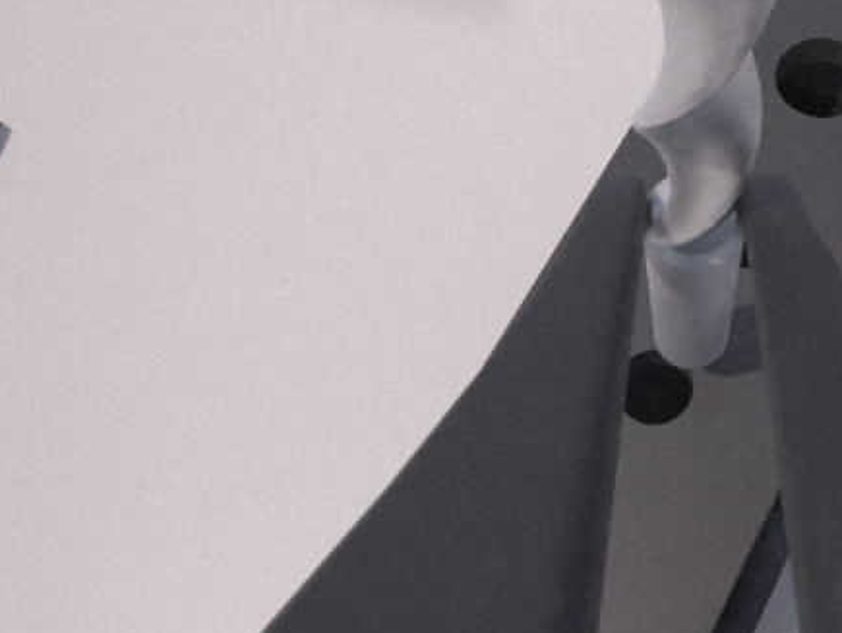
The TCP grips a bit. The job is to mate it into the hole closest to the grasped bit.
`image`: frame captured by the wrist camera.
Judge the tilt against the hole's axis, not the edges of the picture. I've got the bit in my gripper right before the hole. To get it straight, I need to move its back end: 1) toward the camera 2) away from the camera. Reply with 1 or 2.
2

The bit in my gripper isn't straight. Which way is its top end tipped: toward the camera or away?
Toward the camera.

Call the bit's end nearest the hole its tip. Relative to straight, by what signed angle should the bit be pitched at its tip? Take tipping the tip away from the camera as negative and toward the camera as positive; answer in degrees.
+5.4°

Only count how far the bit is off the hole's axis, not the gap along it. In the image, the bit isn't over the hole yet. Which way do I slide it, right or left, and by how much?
Left, 6.6 mm

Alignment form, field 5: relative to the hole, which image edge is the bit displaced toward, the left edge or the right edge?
Right edge

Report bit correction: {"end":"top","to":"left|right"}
{"end":"top","to":"left"}

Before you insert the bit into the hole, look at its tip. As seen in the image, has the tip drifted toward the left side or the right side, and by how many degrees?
The left side, 1.5 degrees

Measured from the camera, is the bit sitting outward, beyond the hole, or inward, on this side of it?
Outward

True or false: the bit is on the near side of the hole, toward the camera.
False

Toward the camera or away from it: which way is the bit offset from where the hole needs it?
Away
